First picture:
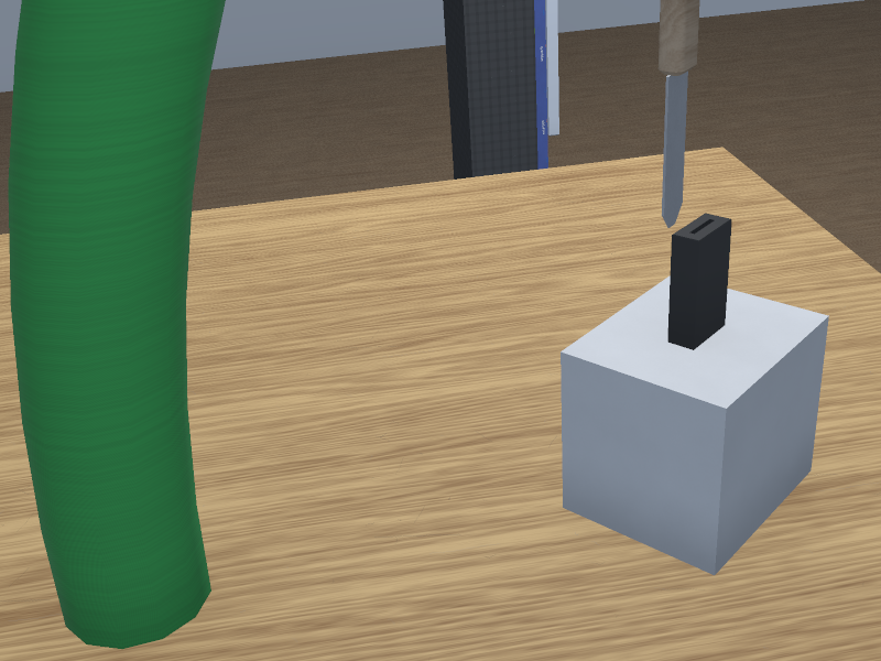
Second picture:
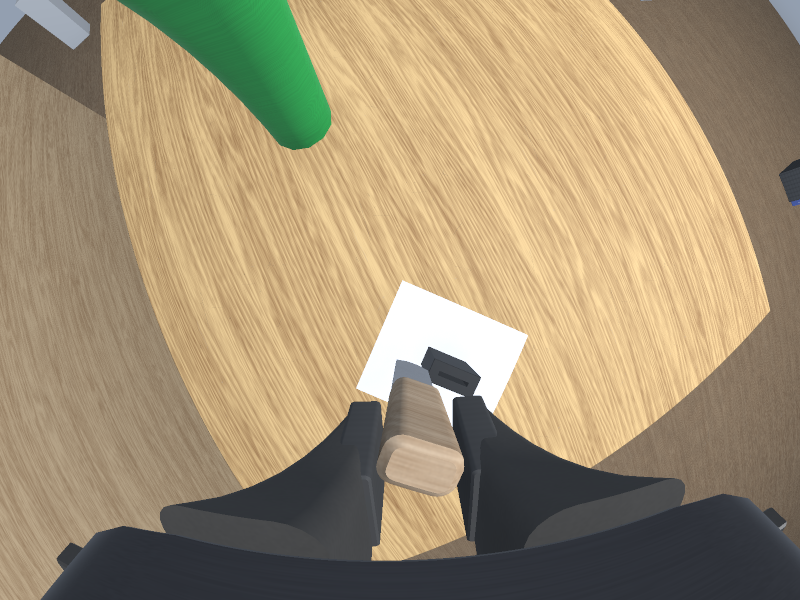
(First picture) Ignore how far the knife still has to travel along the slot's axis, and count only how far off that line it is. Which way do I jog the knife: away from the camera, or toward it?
away

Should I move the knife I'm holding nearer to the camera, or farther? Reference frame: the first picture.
I should move it farther.

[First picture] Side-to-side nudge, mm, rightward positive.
13.5 mm

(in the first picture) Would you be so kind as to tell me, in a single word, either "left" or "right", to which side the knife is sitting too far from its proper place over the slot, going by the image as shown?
left

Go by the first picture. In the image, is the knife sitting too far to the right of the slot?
No

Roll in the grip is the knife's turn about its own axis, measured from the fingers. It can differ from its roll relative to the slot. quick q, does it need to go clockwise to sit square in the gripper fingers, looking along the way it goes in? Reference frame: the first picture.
no

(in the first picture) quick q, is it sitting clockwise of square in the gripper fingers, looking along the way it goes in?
yes

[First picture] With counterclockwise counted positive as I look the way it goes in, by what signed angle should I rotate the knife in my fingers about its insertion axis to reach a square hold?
23°

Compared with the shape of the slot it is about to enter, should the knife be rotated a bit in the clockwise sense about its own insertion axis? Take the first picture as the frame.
Yes

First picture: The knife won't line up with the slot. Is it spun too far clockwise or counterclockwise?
It's spun 3° too far counterclockwise.
